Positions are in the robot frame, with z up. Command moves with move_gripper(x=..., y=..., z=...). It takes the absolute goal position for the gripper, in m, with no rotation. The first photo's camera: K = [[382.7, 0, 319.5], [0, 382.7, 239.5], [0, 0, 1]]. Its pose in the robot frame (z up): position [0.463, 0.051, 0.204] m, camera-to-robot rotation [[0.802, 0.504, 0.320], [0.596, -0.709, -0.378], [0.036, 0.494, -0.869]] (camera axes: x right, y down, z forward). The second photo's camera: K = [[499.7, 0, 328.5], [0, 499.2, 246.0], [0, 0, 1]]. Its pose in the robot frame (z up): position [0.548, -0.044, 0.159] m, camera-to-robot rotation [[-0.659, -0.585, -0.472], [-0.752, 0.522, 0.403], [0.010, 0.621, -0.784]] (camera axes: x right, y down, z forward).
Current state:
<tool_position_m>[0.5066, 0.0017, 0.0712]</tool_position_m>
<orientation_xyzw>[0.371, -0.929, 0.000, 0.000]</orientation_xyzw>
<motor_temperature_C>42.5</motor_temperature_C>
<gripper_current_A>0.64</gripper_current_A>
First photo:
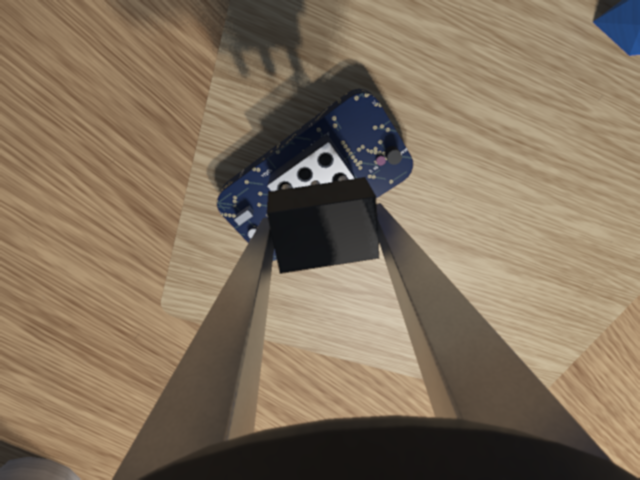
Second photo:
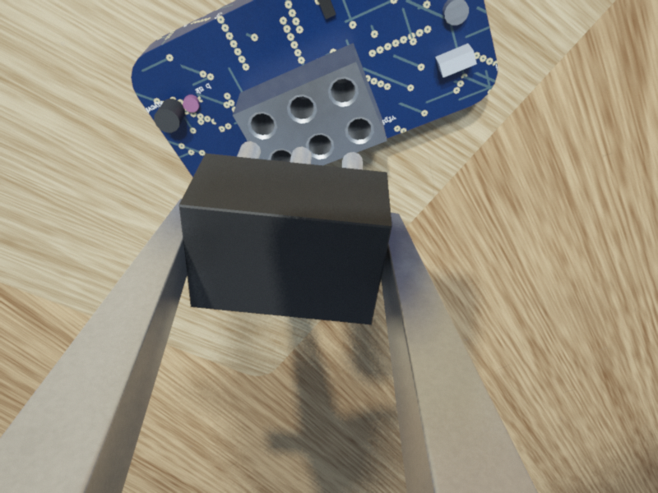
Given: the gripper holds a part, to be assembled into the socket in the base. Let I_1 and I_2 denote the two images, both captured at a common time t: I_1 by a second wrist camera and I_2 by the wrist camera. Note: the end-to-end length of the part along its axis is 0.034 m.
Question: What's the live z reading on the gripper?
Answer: 0.0712 m
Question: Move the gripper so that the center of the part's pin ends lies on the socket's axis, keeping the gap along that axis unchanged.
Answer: move_gripper(x=0.5067, y=-0.0014, z=0.0712)
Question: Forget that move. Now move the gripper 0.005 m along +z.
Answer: move_gripper(x=0.5066, y=0.0017, z=0.0762)
